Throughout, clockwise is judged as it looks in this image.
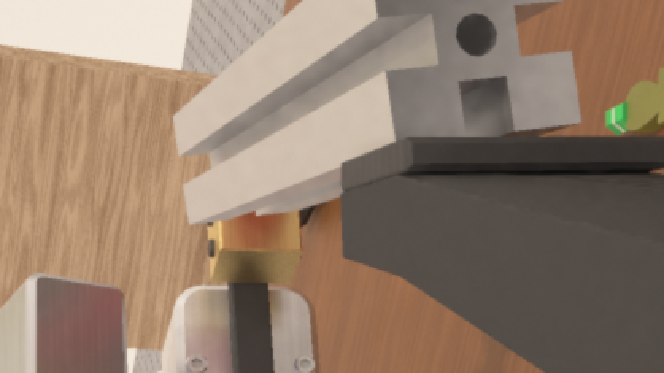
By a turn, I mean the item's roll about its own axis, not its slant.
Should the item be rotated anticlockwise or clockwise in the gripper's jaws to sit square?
clockwise
